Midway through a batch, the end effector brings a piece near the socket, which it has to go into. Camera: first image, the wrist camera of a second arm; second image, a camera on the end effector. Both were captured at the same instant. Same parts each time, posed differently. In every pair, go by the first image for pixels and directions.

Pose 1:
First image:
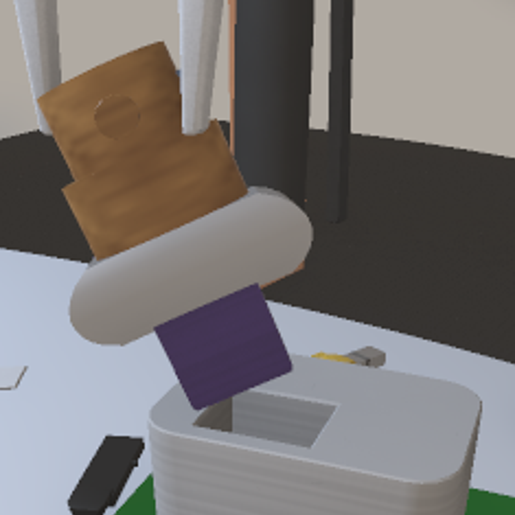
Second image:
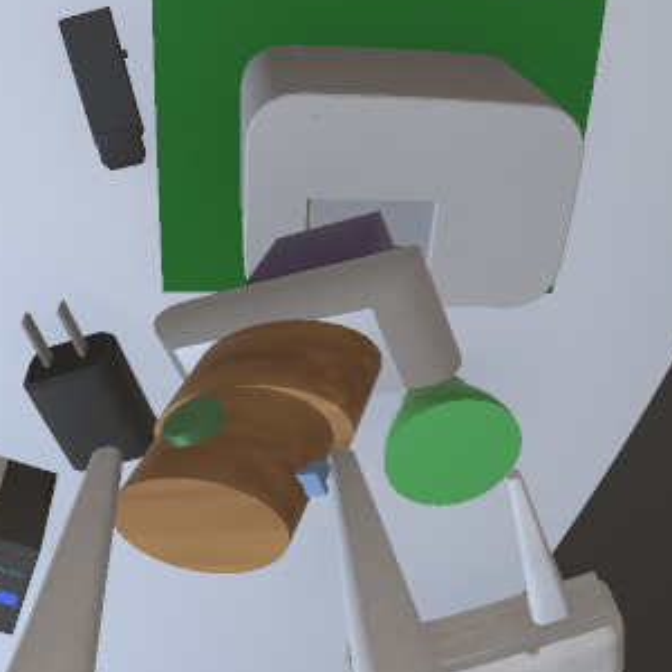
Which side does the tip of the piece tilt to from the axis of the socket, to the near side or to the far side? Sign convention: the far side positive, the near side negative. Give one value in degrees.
-5.6
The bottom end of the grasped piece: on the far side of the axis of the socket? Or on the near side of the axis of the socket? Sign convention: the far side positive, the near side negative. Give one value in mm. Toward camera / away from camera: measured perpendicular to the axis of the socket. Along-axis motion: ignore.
+3
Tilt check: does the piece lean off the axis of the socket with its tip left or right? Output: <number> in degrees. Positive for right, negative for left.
+22.1
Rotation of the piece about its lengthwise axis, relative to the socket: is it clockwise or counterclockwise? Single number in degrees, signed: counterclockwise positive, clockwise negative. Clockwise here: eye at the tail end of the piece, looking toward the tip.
+27.4
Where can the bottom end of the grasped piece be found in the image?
[242, 379]
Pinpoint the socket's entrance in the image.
[268, 413]
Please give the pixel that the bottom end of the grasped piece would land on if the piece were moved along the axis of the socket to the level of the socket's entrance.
[242, 407]
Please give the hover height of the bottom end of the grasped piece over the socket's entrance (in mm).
8 mm

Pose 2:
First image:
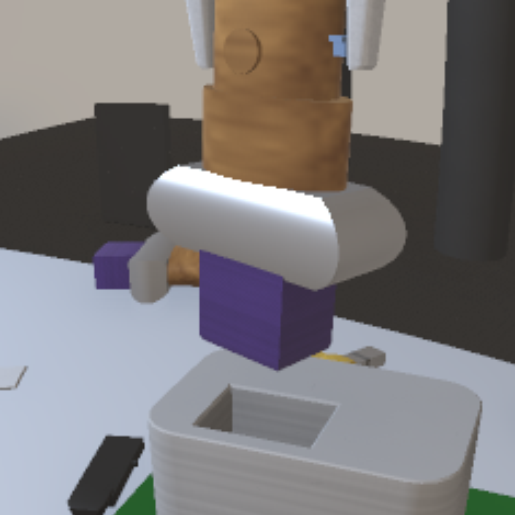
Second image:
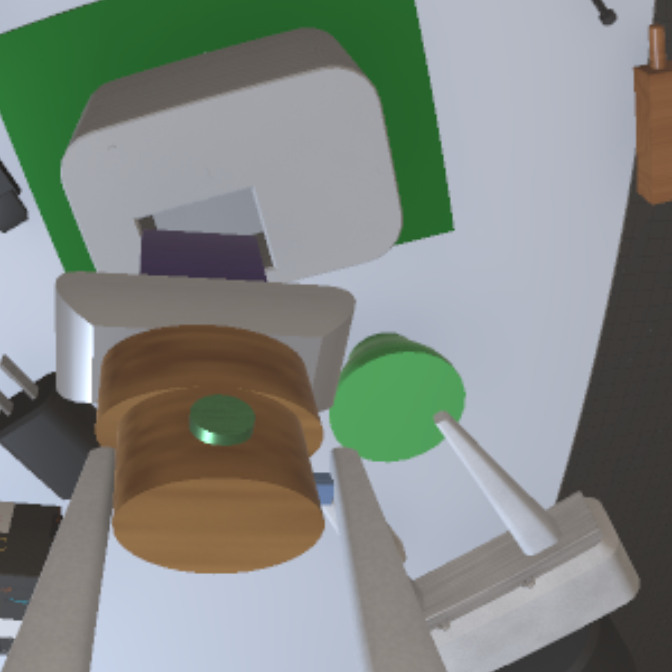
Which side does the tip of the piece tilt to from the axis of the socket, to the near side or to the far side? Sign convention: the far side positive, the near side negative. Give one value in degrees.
+0.8
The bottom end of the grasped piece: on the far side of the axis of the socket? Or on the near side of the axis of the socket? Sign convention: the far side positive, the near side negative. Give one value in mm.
+4
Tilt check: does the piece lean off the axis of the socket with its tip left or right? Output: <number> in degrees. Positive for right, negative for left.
-2.1
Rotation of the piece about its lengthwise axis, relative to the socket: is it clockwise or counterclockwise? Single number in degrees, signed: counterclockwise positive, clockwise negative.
-21.6
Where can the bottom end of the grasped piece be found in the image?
[264, 343]
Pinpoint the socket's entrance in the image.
[268, 413]
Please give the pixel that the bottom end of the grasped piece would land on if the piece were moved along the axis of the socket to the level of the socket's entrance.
[264, 406]
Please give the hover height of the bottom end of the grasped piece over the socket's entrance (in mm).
17 mm

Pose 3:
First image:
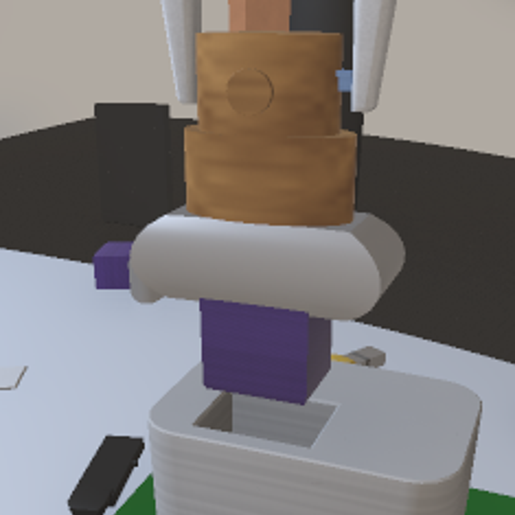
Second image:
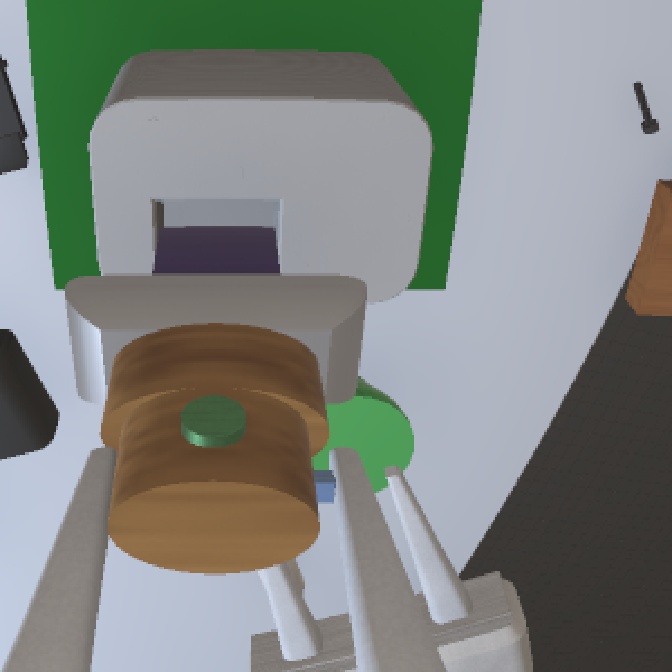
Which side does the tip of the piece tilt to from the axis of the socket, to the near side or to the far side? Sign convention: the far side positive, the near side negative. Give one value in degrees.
0.0
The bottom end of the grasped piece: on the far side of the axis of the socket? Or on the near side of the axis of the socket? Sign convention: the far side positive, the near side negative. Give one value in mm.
0
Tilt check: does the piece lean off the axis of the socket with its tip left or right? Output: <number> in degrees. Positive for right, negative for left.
0.0
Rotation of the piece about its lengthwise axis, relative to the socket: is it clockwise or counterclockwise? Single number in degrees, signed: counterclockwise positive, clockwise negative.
0.0
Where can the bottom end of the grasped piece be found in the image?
[268, 380]
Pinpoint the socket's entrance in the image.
[268, 413]
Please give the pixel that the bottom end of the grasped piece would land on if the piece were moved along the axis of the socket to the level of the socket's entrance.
[268, 413]
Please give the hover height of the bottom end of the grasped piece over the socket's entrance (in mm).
9 mm
